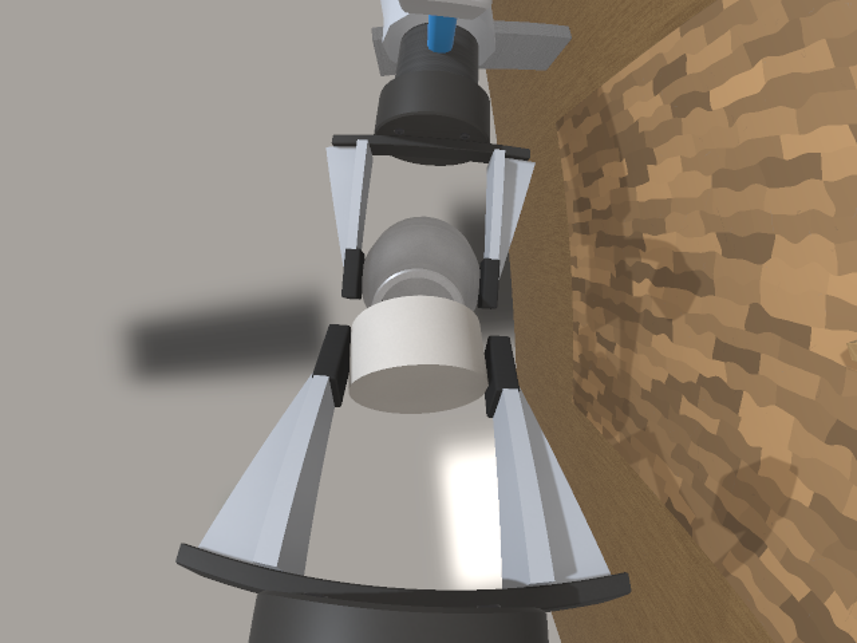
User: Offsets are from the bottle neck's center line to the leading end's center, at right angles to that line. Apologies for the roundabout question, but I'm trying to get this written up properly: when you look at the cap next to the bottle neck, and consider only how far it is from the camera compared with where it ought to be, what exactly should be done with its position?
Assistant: Move it farther from the camera
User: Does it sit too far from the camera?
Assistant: No.
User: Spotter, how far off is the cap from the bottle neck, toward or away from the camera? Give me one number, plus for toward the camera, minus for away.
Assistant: +3 mm
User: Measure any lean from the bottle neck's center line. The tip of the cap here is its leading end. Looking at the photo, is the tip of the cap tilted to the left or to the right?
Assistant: To the left.
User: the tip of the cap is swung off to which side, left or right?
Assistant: left
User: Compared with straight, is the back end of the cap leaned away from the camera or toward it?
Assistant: Away from the camera
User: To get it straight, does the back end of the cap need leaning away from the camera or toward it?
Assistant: Toward the camera
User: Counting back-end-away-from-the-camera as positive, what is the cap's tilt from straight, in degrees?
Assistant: 34 degrees
